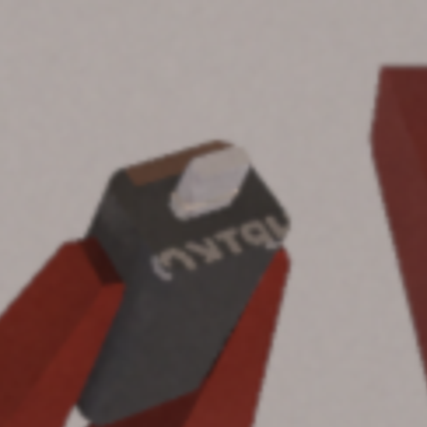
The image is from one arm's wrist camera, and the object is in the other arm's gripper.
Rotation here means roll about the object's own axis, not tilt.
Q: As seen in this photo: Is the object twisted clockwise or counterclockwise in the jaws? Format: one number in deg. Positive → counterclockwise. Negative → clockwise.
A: +6
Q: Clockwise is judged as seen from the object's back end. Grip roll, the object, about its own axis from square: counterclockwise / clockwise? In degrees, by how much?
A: Clockwise, 6 degrees
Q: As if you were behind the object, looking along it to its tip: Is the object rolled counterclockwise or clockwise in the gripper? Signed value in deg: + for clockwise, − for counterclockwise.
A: +6
